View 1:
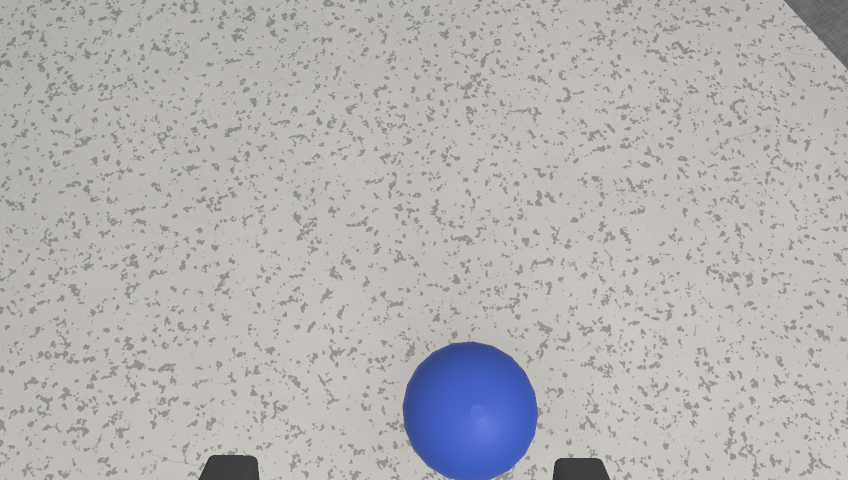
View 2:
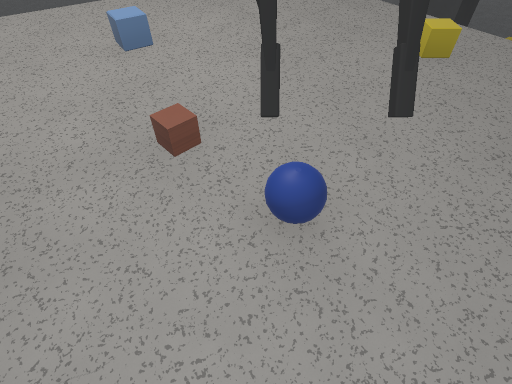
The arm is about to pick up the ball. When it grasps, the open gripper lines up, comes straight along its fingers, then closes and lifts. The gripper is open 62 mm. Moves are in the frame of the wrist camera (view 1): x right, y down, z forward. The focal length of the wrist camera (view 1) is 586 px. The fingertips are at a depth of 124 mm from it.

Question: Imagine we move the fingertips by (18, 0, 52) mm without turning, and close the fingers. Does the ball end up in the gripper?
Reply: Yes

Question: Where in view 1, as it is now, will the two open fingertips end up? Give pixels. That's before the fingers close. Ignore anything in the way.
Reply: (367, 405) and (573, 407)

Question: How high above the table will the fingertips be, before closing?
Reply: 18 mm

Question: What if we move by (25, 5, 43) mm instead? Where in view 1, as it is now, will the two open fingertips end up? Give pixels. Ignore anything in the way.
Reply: (391, 433) and (608, 435)

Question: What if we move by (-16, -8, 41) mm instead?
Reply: (244, 385) and (464, 388)
